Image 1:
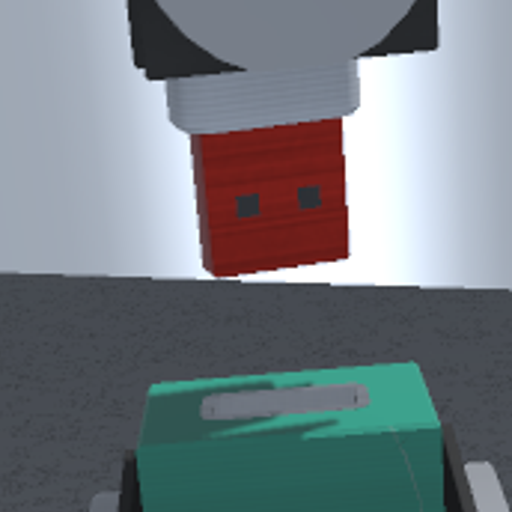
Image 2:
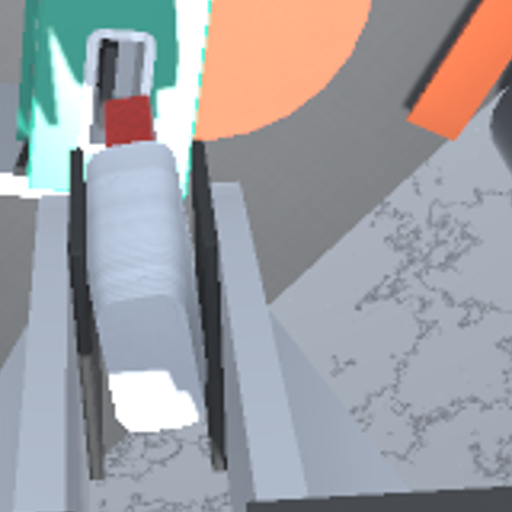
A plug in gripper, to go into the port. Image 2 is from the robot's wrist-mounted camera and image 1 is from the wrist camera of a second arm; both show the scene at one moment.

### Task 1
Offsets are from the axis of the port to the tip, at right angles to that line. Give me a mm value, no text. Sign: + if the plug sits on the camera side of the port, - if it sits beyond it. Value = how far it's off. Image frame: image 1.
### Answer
-1.7
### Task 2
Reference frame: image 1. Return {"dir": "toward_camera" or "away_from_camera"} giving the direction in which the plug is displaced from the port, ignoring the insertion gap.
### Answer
{"dir": "away_from_camera"}
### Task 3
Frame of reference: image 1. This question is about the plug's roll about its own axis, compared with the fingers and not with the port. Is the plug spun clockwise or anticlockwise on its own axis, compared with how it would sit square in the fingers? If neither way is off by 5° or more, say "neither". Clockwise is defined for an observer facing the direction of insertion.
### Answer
Anticlockwise
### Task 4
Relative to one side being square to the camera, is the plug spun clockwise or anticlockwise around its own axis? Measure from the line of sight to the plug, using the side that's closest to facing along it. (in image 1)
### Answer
Anticlockwise
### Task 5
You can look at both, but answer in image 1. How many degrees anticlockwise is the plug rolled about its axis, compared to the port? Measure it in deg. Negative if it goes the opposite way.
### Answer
+15
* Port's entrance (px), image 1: (284, 401)
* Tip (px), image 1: (276, 264)
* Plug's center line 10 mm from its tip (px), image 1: (266, 145)
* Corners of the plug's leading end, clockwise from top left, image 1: (201, 269), (334, 249), (351, 259), (214, 280)
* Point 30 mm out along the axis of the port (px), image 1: (256, 41)
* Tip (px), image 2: (136, 150)
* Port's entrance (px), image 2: (116, 94)
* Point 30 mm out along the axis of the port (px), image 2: (123, 245)
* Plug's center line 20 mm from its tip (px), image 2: (143, 258)
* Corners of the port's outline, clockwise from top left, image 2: (98, 38), (146, 41), (134, 147), (88, 144)
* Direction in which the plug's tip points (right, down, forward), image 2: [0.00, -0.52, 0.85]
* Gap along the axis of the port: 11.7 mm
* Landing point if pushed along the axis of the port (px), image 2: (132, 97)
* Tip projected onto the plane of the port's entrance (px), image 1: (286, 395)
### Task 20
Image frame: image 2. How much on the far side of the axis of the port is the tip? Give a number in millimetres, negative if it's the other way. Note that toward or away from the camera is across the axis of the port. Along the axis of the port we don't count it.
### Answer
+0.5
